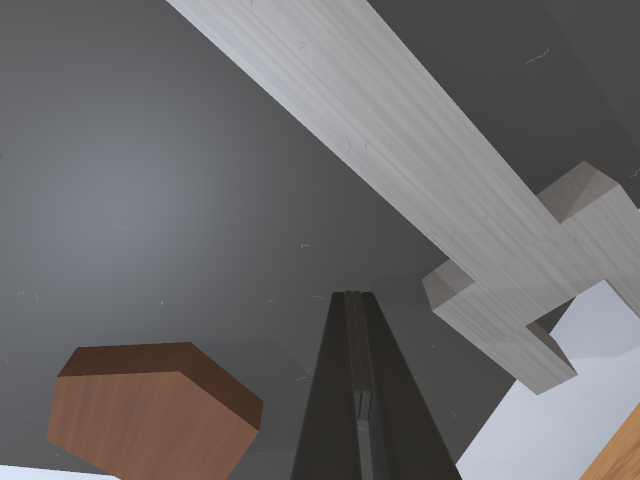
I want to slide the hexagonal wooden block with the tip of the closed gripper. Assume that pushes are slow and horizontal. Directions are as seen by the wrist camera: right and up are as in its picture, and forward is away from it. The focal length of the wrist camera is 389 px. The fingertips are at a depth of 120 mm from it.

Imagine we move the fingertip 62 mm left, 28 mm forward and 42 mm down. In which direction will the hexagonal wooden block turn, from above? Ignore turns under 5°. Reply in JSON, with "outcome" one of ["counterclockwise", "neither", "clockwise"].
{"outcome": "neither"}
